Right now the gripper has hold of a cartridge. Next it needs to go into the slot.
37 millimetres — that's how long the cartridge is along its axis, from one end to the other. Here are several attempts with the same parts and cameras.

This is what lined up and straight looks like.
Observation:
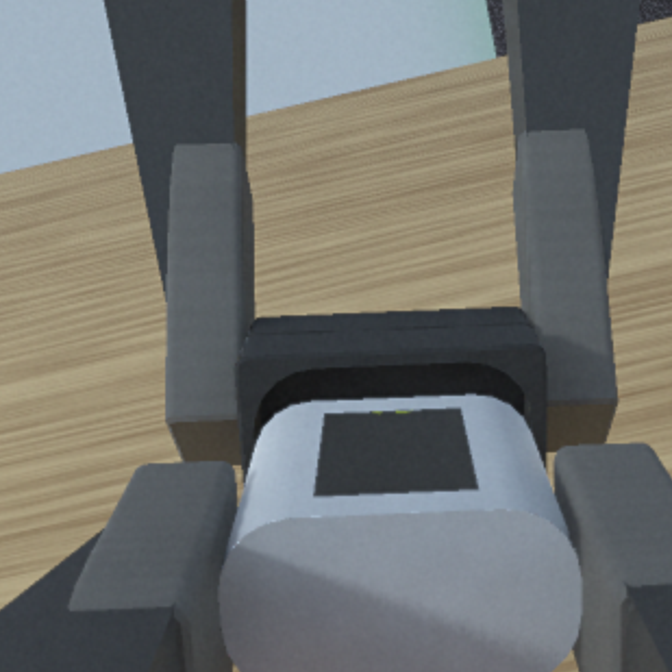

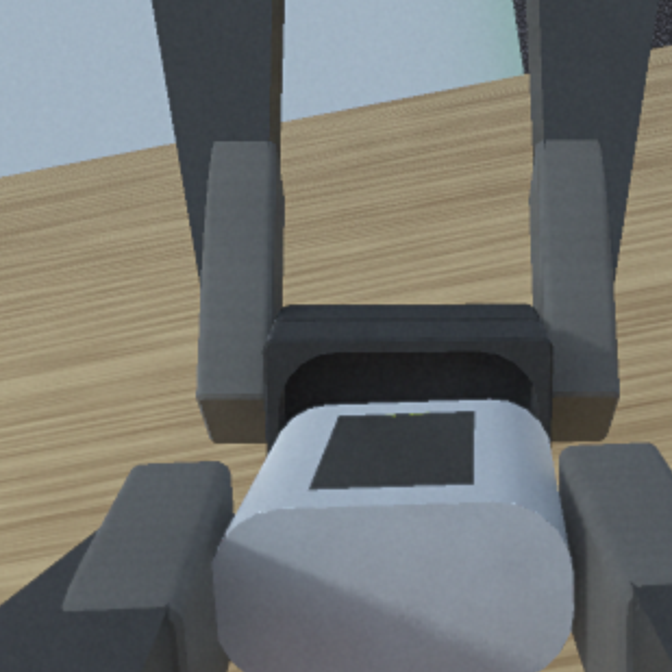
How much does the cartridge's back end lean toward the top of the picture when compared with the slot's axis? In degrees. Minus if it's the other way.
1
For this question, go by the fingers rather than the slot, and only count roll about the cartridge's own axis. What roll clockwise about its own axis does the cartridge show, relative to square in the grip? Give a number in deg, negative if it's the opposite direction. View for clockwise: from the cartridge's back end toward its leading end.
0

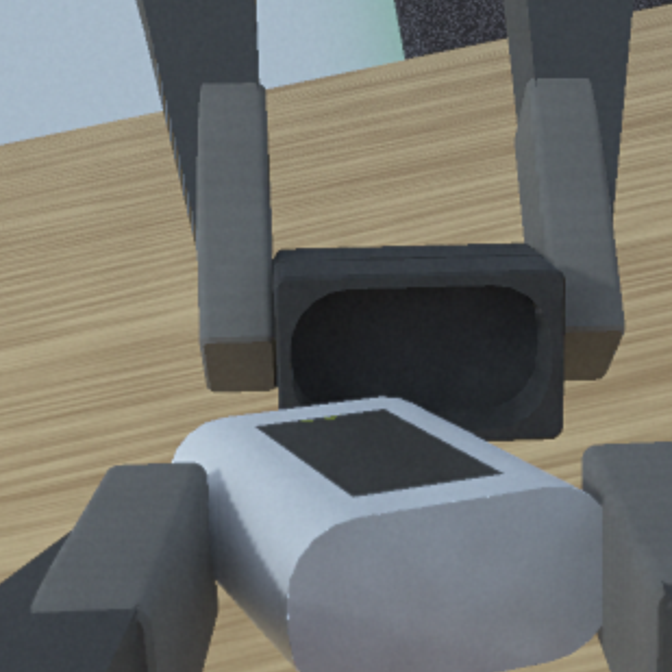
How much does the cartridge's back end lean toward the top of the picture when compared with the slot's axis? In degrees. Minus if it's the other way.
1
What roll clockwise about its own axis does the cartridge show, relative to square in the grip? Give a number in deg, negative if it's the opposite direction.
0

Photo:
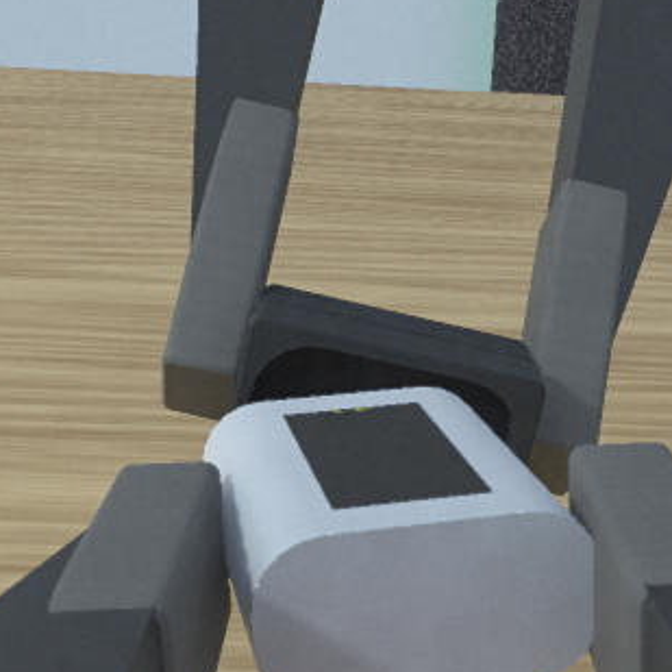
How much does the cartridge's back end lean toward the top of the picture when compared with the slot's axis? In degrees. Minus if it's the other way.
-2
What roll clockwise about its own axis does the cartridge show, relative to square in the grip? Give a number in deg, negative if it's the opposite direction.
0

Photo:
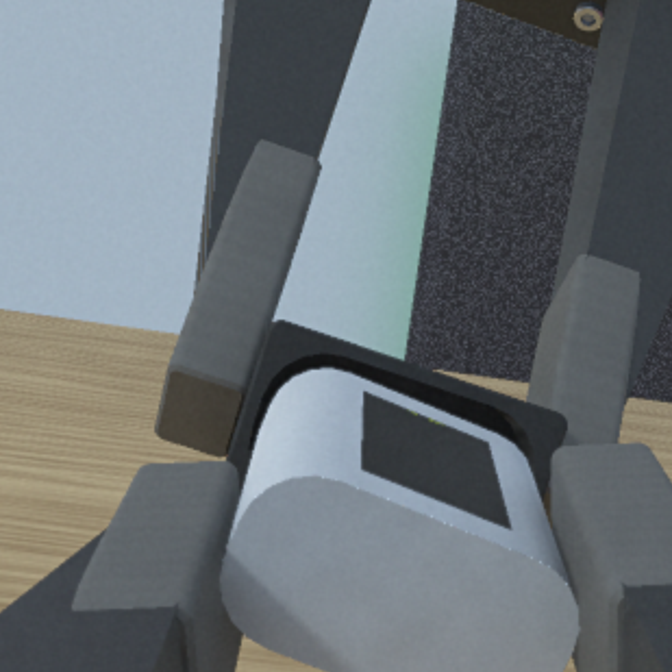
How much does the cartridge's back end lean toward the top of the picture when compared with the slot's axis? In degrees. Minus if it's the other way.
-11
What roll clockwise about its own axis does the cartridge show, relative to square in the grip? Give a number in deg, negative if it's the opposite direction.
25

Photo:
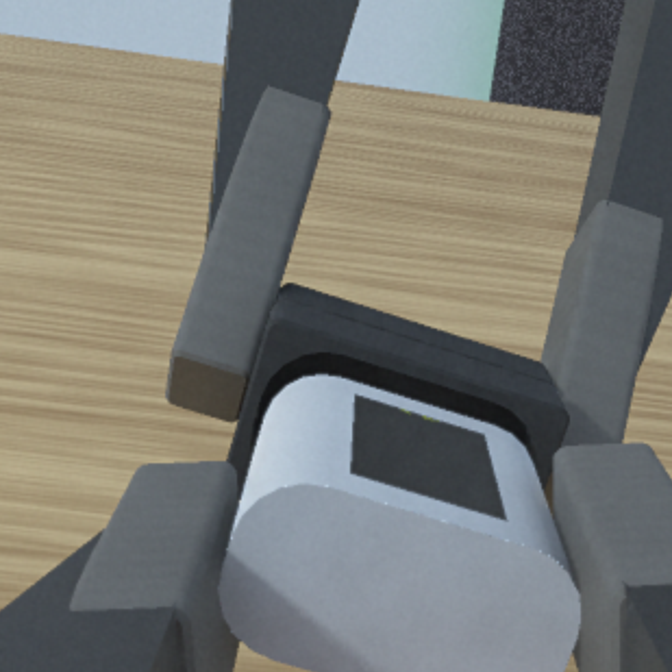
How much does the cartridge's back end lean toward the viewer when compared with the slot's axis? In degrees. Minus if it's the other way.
0
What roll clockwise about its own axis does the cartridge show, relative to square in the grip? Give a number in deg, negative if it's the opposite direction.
20
